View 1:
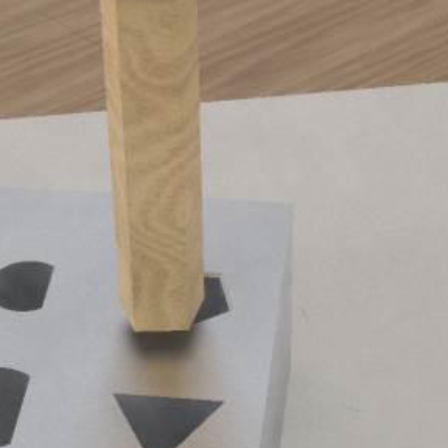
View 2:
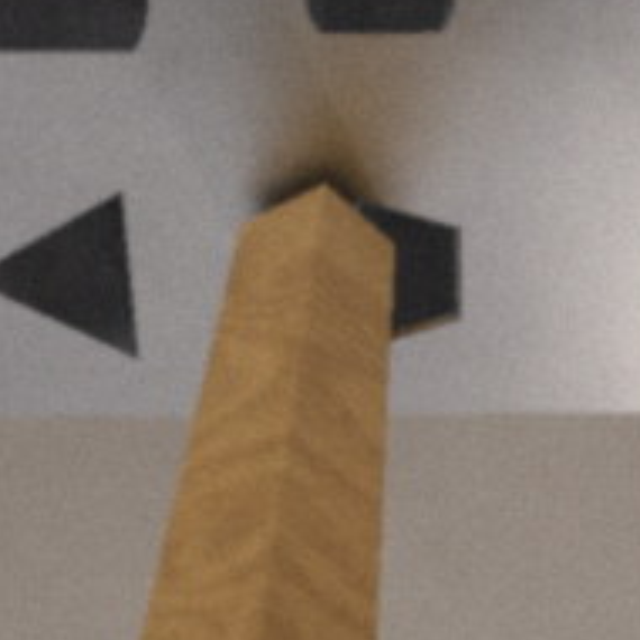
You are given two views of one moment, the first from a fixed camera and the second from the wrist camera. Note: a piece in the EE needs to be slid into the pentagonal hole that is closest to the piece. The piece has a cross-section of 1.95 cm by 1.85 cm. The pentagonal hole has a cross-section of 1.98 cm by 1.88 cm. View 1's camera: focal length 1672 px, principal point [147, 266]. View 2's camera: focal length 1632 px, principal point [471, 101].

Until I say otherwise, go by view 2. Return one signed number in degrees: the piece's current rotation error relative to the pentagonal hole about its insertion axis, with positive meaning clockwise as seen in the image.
28
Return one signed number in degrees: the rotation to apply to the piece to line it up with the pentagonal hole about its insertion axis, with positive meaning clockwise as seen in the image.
-28
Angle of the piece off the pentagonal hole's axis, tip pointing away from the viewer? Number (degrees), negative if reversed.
0
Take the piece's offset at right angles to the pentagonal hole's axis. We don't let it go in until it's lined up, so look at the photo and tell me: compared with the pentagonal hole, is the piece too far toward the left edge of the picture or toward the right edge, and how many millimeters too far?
Toward the left edge, 9.9 mm
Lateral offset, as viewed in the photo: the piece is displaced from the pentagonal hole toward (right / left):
Left
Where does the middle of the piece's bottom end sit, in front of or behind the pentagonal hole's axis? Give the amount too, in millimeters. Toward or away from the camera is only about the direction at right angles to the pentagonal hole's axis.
In front, 3.1 mm
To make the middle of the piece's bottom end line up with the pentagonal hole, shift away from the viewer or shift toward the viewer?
Away
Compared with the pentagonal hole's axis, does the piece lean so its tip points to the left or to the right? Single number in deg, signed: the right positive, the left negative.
-2
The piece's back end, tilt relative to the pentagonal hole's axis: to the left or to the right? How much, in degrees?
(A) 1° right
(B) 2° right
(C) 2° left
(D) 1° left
B
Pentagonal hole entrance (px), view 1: [188, 296]
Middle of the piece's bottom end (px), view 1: [161, 307]
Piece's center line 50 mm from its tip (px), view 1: [153, 122]
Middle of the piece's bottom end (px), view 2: [314, 256]
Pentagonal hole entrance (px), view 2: [390, 275]
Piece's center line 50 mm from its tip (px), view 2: [281, 489]
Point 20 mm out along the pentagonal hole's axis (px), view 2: [380, 354]
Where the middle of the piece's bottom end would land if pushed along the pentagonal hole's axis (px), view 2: [317, 242]
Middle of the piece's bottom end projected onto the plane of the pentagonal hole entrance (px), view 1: [162, 320]
